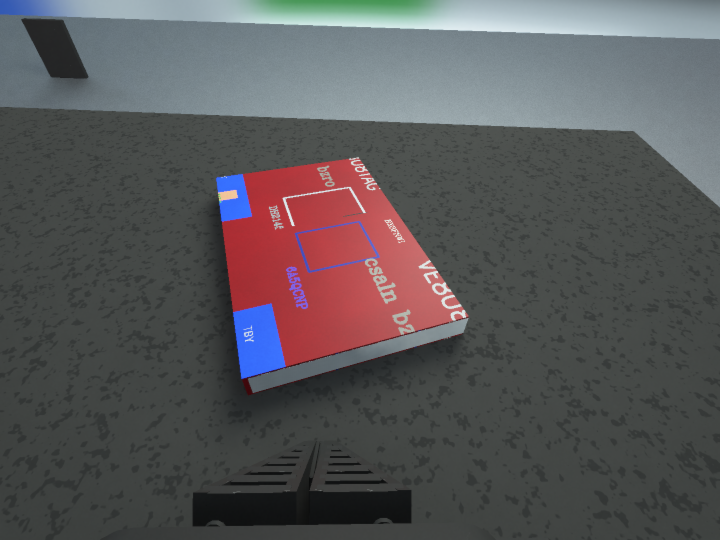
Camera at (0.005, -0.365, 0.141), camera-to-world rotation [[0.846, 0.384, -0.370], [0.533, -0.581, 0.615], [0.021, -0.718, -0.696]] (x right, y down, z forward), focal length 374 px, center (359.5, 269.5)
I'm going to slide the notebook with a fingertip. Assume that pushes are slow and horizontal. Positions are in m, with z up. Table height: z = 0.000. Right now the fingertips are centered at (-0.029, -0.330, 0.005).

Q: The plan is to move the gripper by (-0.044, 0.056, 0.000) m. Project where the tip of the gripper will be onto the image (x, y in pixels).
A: (316, 299)

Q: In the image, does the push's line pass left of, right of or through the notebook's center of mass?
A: Through it

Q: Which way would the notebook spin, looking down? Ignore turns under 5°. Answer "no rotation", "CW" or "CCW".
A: no rotation
